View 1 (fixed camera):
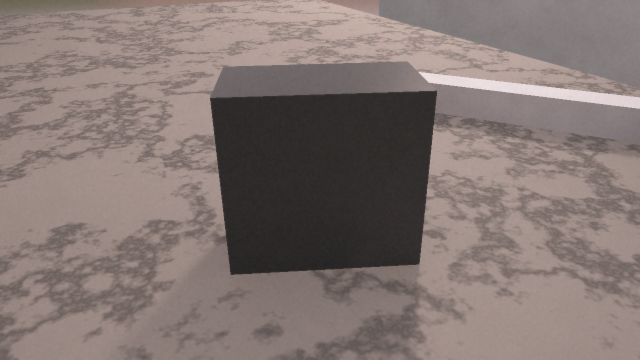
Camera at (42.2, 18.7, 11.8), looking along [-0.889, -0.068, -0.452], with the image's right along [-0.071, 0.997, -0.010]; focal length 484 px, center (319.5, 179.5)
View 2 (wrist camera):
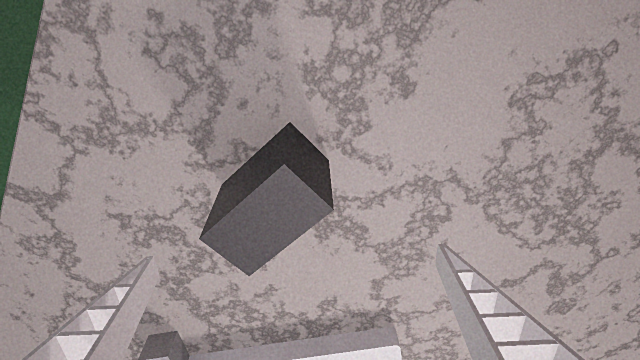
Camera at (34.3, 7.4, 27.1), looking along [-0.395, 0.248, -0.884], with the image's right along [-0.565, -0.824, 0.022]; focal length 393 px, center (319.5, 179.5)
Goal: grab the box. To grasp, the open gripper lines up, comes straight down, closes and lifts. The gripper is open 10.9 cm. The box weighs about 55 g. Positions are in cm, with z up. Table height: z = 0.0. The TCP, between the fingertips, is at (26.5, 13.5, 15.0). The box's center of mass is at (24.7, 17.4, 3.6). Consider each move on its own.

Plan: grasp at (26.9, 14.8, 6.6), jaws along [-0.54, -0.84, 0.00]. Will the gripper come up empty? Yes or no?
Yes

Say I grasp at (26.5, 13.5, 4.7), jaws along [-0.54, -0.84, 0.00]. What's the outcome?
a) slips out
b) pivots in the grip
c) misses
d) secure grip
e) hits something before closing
a

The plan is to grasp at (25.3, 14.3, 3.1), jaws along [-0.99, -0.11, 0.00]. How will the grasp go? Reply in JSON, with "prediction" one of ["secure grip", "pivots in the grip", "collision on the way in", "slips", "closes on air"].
{"prediction": "secure grip"}

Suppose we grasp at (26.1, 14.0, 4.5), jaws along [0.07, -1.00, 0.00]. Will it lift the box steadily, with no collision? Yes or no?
No

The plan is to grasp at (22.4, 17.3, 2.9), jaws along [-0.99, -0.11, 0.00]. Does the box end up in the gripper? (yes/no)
yes

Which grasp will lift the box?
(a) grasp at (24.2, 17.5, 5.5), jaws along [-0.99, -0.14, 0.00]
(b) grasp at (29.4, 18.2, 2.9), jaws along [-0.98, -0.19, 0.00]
(a)
